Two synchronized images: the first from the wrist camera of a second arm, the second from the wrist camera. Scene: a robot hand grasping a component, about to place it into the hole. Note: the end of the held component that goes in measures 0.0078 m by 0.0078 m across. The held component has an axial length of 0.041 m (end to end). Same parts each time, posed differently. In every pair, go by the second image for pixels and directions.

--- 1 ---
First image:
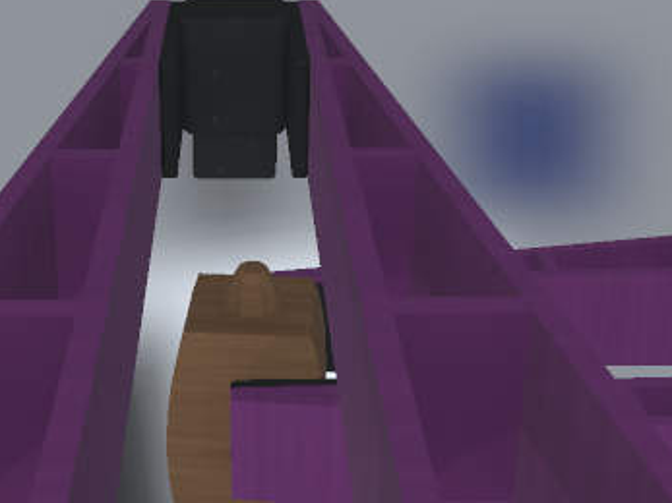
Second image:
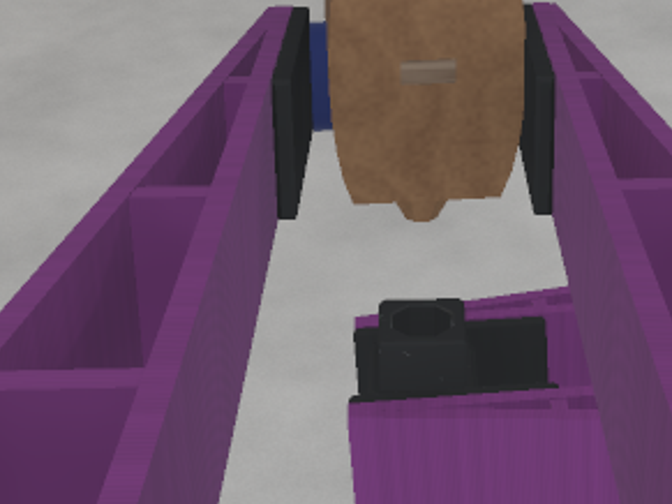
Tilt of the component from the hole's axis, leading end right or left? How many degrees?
0°

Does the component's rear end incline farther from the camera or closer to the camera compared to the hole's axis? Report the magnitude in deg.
0°

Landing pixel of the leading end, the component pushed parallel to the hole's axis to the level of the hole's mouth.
(422, 329)

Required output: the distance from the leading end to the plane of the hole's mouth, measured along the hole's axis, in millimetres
16.8 mm

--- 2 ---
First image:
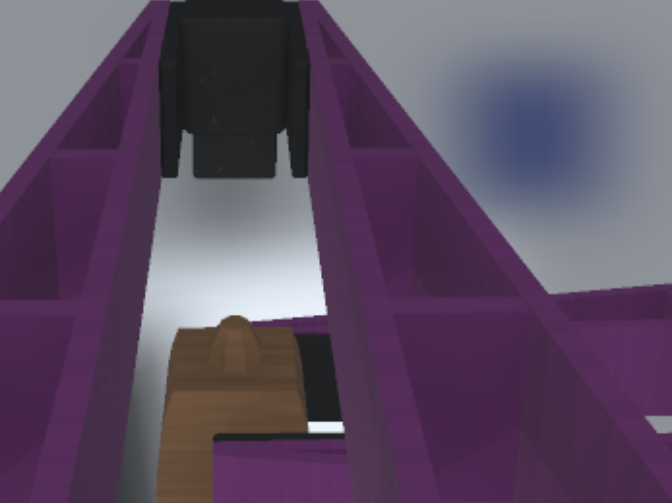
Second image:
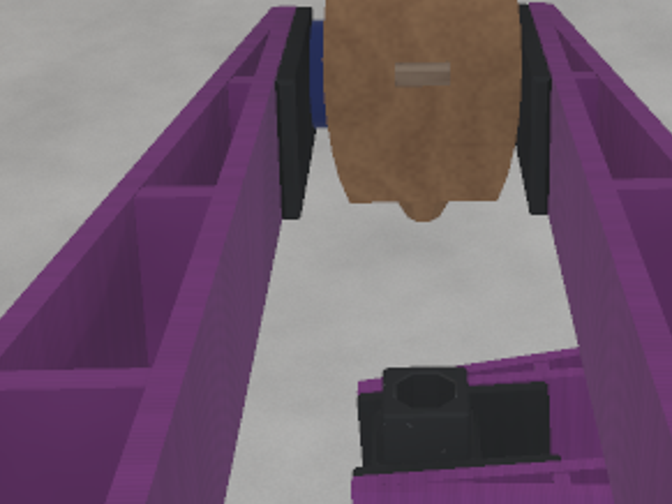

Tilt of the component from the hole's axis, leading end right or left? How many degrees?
0°

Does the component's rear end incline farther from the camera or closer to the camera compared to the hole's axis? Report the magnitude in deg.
0°

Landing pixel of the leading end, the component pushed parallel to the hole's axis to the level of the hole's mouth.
(425, 389)

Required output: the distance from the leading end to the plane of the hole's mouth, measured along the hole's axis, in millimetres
26.2 mm

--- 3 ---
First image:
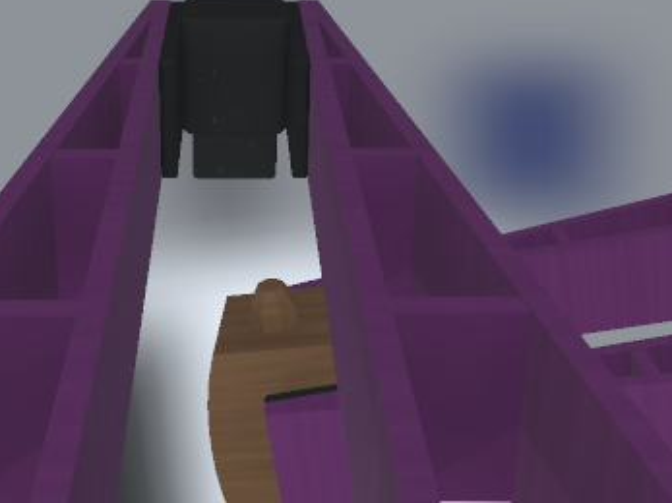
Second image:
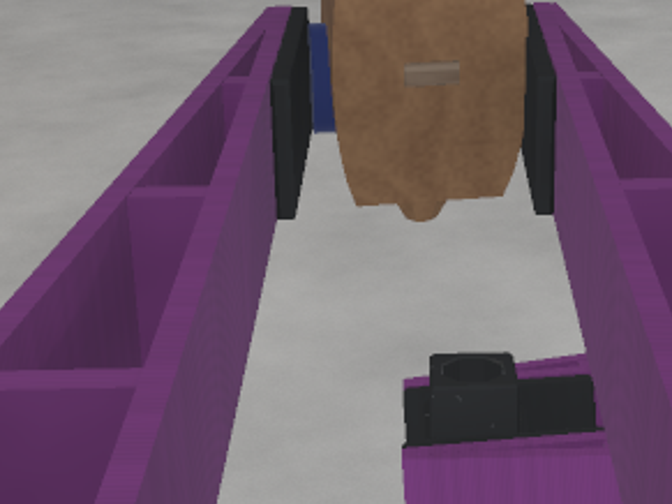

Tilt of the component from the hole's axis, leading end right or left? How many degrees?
0°

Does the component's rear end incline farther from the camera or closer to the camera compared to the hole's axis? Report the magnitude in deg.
Closer, 10°

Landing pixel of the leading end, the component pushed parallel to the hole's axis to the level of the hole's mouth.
(423, 386)

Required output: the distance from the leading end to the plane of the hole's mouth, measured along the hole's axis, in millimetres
23.5 mm

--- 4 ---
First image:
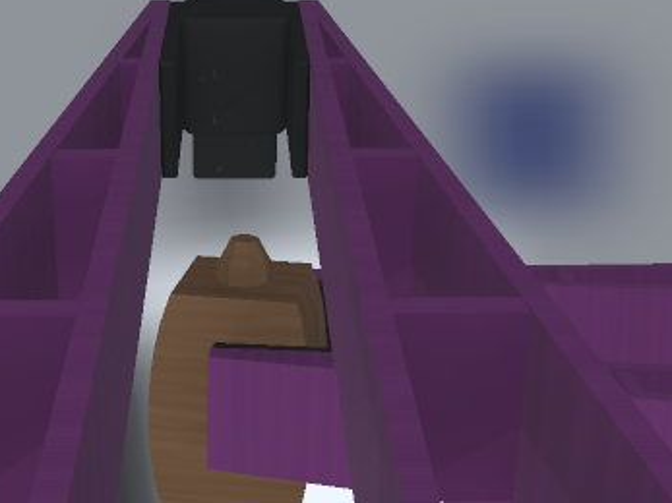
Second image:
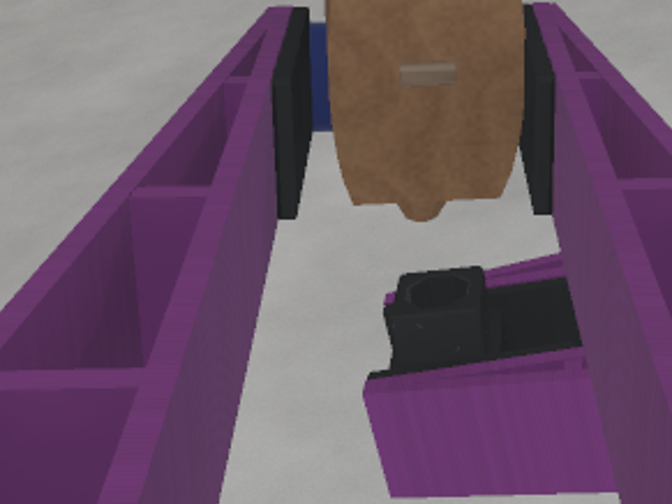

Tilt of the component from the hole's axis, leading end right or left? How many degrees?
Left, 9°

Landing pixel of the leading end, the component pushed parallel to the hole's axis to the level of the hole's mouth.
(436, 295)

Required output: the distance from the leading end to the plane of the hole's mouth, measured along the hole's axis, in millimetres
12.0 mm

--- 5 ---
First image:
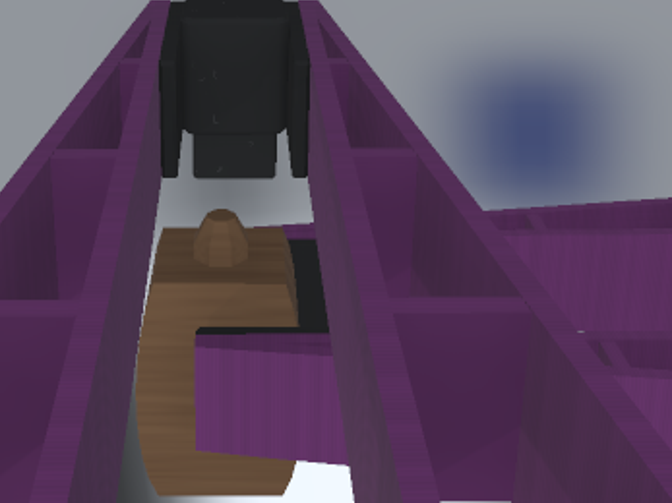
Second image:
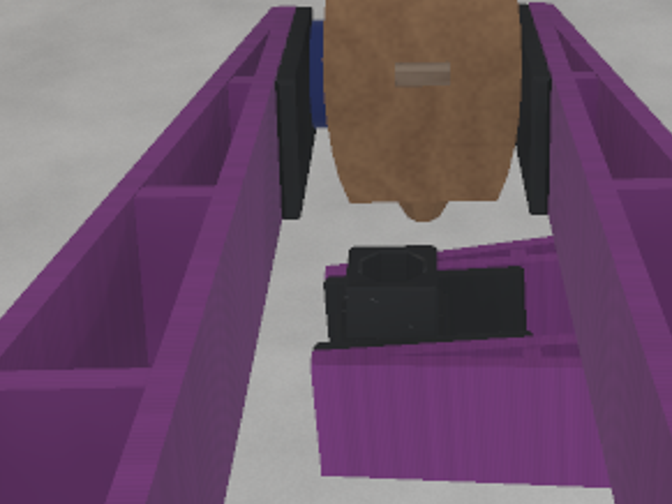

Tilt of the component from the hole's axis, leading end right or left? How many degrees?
0°

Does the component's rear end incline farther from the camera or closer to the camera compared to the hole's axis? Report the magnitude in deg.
0°

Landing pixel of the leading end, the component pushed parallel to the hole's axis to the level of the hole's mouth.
(423, 257)

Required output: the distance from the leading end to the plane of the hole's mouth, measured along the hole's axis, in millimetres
6.3 mm

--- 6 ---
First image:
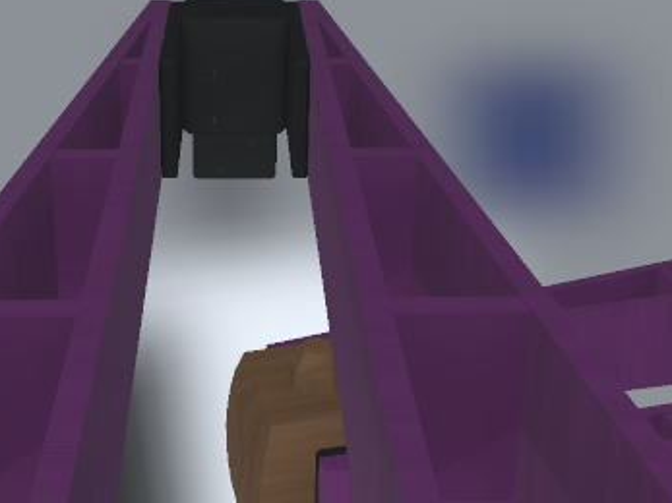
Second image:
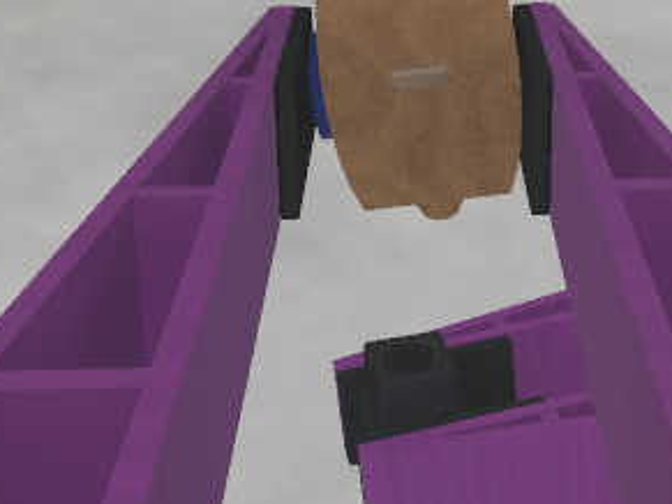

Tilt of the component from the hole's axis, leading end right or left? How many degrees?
Right, 5°

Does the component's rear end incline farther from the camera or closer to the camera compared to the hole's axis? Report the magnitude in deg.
Closer, 1°

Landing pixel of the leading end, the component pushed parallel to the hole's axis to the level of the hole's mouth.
(449, 400)

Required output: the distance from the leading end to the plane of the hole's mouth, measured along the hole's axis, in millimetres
28.5 mm
